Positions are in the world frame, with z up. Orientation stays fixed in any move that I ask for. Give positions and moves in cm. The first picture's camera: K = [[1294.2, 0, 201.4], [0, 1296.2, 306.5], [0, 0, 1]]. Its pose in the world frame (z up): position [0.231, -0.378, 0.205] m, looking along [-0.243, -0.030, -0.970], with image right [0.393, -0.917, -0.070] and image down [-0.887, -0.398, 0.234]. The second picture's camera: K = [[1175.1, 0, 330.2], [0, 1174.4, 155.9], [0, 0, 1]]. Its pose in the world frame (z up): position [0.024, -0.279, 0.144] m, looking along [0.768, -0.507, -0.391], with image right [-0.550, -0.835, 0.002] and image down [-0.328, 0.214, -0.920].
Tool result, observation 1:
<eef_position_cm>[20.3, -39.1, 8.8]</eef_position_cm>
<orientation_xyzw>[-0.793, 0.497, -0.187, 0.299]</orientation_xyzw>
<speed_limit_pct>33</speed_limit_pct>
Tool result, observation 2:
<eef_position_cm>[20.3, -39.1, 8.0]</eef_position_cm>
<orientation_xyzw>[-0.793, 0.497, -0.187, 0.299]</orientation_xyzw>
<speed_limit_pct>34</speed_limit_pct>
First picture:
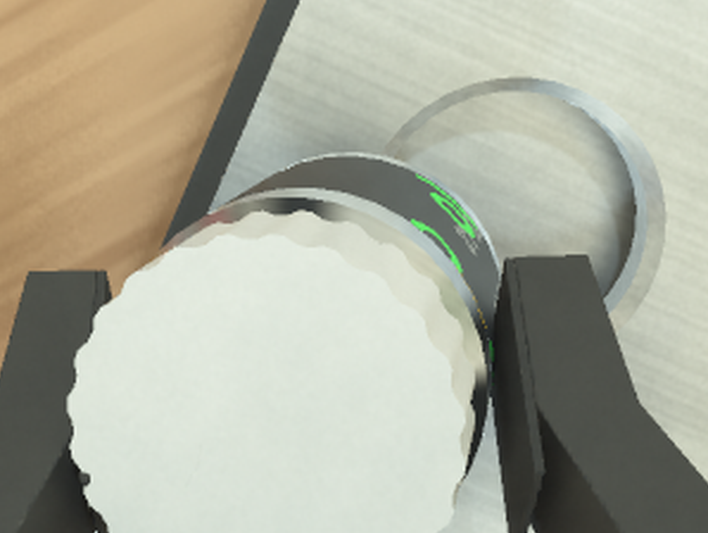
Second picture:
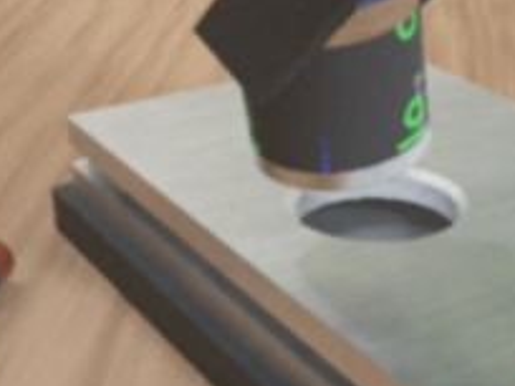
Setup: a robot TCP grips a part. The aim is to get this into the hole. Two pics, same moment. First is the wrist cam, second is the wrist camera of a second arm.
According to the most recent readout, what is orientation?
[-0.793, 0.497, -0.187, 0.299]

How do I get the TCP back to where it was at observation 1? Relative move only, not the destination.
[0.0, 0.0, 0.8]

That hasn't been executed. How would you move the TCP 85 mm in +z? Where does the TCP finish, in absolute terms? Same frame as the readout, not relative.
[20.3, -39.1, 16.5]
